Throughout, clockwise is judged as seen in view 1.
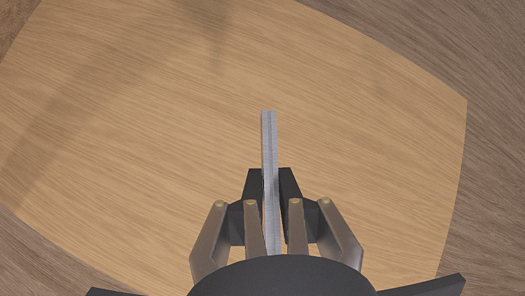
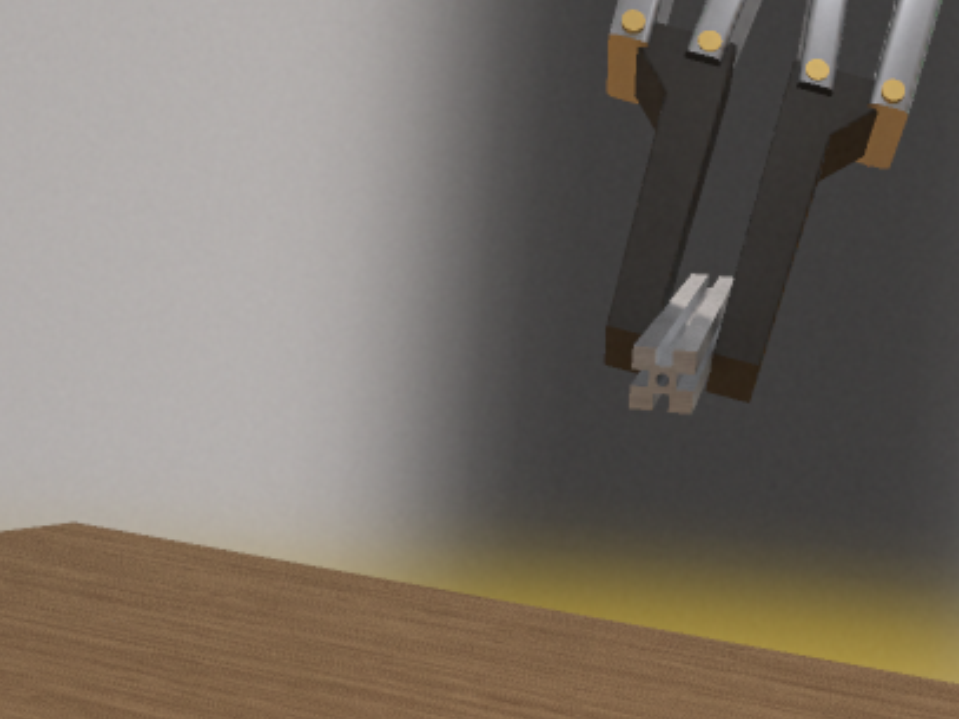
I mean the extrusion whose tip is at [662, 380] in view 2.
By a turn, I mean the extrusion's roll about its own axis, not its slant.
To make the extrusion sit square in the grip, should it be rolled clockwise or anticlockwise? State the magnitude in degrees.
Anticlockwise, 10 deg
